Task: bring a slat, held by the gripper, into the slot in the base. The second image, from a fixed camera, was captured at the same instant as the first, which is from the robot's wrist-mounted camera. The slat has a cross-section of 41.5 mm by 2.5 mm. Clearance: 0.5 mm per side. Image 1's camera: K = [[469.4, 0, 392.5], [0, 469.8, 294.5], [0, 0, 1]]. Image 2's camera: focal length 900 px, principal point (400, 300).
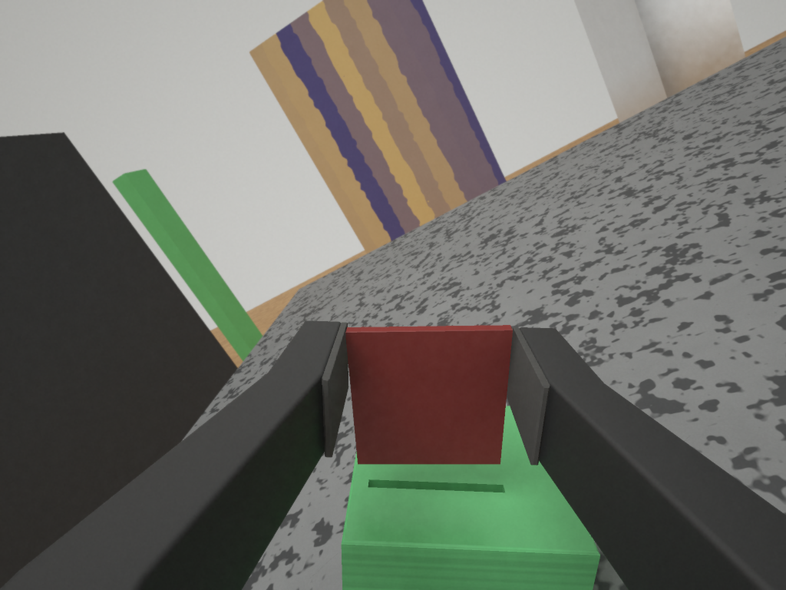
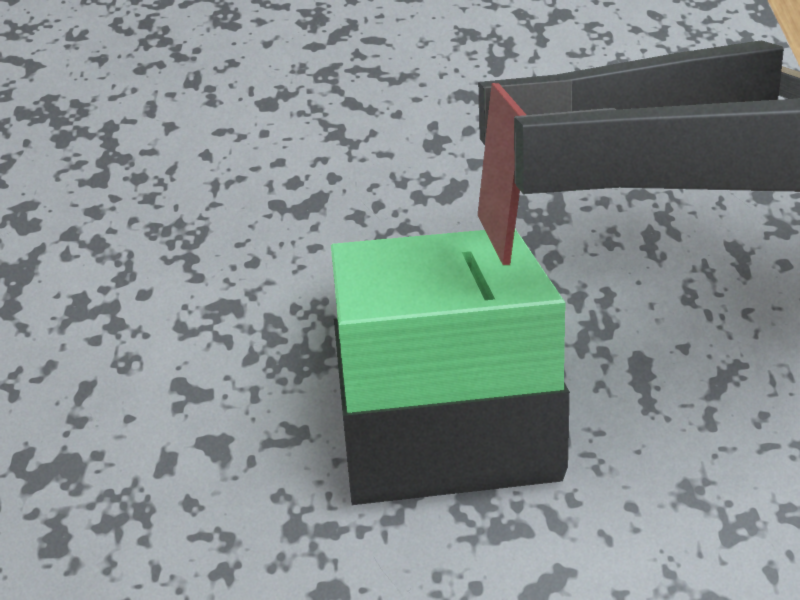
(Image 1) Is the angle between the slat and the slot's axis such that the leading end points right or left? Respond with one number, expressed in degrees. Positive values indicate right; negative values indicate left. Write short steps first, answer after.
Leading end at (428, 461)
30 mm back along its center line: (428, 378)
If it were straight, that would be at (433, 371)
The difference has a component of 4.4 px left
At about 3.74 px/mm, that's 4.4 / 3.74 = 1.2 mm
Its tail end leans asin(1.2 / 30) = 2° that way, so its leading end points right
So: 2
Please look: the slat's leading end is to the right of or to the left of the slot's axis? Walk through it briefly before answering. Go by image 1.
Leading end at (428, 461), slot at (436, 486)
Gap along the axis ≈ 13.1 mm
Pushed straight in, it lands at (426, 496)
Its miss has a component of 9.0 px left
Scale that way ≈ 3.27 px/mm
Offset = 9.0 / 3.27 = 2.8 mm
So: Left
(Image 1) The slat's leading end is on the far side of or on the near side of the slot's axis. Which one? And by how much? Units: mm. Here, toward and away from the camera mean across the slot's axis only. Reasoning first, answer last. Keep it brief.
Image 1: leading end at (428, 461), slot at (436, 486)
Image 2: leading end at (492, 239), slot at (477, 274)
Let g be the gap along the axis, d the offset away from image 1's camera, and s the offset to the right in image 1
s ≈ -2.7 mm
In image 1 it looks 6.4 mm out along the axis: 0.74 g + 0.67 d + 0.01 s = 6.4
In image 2 it looks 5.2 mm across the axis (right is positive): -1.0 d - 0.09 s = 5.2
Solving: g = 13.2 mm, d = -5.0 mm
So: 5.0 mm to the near side
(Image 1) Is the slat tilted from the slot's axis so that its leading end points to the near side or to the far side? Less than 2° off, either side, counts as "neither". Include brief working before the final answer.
Leading end at (428, 461)
30 mm back along its center line: (428, 378)
If it were straight, that would be at (433, 371)
The difference has a component of 6.7 px to the near side
At about 1.86 px/mm, that's 6.7 / 1.86 = 3.6 mm
Its tail end leans asin(3.6 / 30) = 7° that way, so its leading end points to the far side
So: Far side
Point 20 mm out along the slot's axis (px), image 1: (439, 432)
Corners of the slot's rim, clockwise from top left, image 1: (368, 479), (503, 484), (505, 492), (368, 487)
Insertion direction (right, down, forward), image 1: [-0.02, 0.94, 0.34]
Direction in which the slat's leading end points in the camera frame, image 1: [0.04, 0.89, 0.45]
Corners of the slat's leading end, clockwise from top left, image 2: (477, 215), (484, 215), (510, 265), (502, 265)
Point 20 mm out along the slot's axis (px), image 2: (476, 216)
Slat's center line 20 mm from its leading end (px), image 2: (499, 179)
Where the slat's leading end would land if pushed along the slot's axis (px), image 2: (493, 276)
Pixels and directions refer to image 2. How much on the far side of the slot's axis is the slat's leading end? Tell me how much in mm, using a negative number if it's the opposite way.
-2.2
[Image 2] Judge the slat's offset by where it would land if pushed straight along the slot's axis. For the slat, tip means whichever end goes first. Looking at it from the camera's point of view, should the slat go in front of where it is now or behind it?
behind
